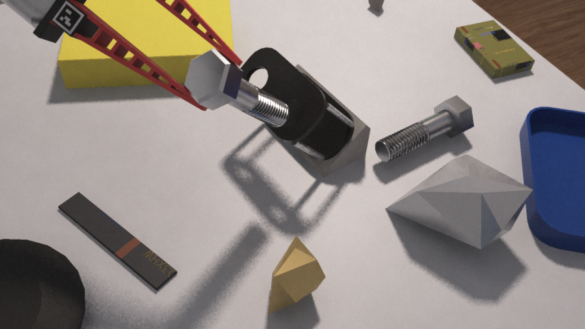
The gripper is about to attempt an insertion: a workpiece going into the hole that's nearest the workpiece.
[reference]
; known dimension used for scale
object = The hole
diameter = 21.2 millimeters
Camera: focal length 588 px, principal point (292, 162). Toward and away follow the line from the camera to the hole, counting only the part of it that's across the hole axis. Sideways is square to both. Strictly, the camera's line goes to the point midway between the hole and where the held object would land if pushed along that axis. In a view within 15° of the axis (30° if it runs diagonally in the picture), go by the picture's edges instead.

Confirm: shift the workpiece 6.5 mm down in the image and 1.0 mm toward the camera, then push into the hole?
No. That move goes the wrong way. Tilt the workpiece's tail end 2 deg up in the image and 2 deg away from the camera, pivoting on its tip. Shift the workpiece 6.5 mm up in the image and 1.0 mm toward the camera. Then slide it straight in.
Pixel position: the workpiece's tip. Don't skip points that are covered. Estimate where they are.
(278, 114)
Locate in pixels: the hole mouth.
(291, 112)
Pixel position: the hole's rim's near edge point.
(301, 119)
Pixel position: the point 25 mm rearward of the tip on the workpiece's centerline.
(260, 105)
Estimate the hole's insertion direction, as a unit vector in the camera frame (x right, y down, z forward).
[0.48, 0.26, 0.84]
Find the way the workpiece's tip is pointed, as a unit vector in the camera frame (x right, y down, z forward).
[0.48, 0.20, 0.85]
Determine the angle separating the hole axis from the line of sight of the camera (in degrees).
36
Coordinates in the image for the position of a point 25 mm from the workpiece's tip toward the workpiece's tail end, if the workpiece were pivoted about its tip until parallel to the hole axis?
(260, 103)
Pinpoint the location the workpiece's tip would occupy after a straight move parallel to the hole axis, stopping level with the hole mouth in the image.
(285, 119)
